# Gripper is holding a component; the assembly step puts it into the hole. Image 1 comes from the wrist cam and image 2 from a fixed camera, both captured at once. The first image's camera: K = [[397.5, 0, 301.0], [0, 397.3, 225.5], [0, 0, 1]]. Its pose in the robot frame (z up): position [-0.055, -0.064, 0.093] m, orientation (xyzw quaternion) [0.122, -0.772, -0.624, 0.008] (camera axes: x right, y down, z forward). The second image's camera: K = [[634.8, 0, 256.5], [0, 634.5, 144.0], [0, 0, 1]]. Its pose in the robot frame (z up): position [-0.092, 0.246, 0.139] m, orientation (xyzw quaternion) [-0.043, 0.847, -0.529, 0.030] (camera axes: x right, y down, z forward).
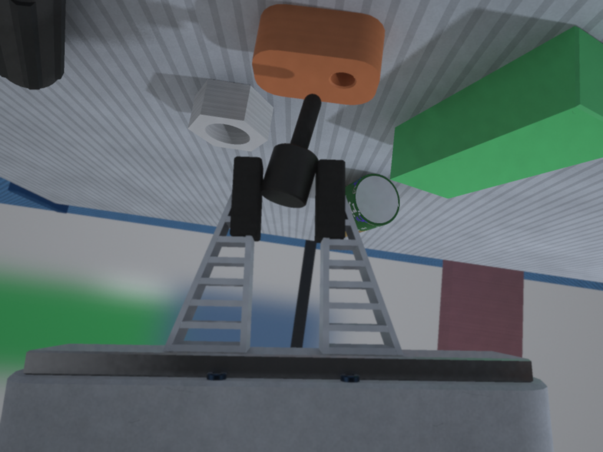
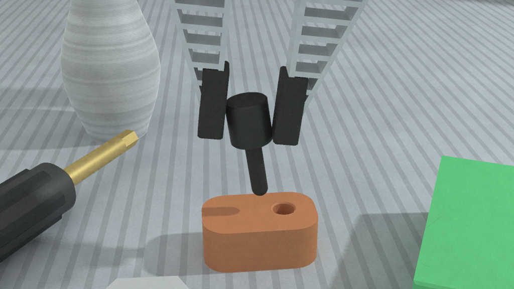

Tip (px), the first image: (314, 95)
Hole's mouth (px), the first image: (342, 80)
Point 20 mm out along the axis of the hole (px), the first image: (335, 136)
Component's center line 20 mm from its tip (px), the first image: (297, 150)
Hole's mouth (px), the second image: (283, 208)
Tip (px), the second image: (260, 194)
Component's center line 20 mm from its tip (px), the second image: (252, 144)
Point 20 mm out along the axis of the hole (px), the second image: (284, 159)
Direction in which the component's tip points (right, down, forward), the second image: [0.14, 0.89, 0.42]
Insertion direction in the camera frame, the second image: [0.01, 0.90, 0.44]
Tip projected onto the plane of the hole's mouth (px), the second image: (260, 209)
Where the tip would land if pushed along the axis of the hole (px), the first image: (317, 78)

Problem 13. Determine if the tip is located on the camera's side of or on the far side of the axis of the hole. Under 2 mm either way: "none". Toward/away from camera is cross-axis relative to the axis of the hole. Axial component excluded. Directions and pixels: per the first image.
none

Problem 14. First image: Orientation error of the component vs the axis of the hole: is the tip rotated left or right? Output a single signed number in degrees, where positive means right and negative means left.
8
